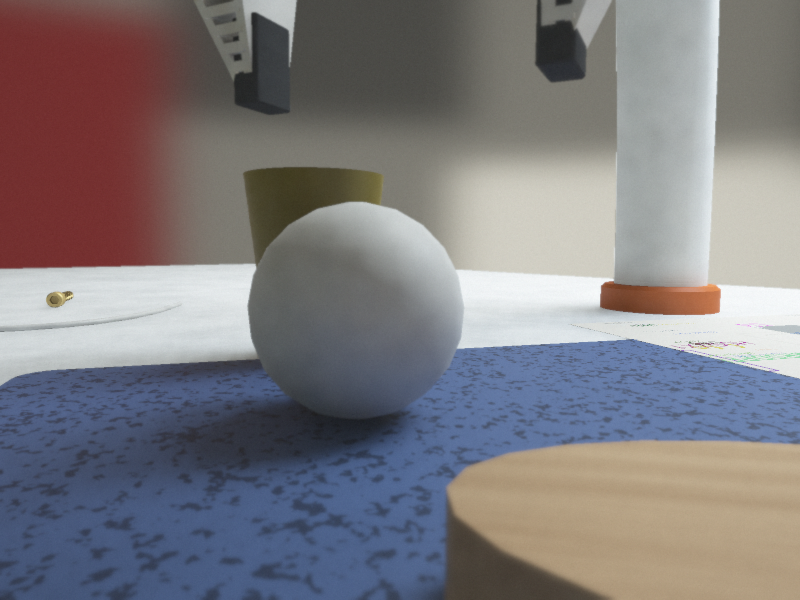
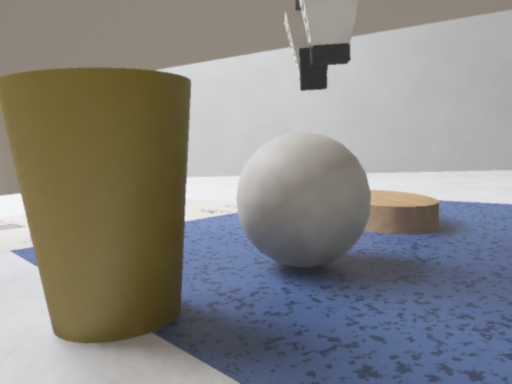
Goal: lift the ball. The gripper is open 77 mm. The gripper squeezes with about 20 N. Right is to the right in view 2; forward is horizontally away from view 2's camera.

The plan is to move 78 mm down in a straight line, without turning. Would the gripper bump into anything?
Yes
